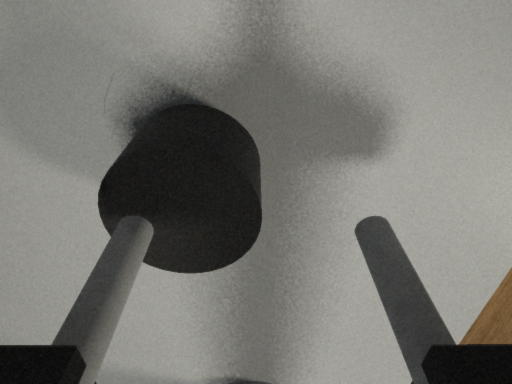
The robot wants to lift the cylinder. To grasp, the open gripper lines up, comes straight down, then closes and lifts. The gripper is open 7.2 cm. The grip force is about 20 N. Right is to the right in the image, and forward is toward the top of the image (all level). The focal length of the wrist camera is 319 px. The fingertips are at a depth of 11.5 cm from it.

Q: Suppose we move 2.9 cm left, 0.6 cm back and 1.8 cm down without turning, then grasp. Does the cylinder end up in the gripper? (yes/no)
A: yes
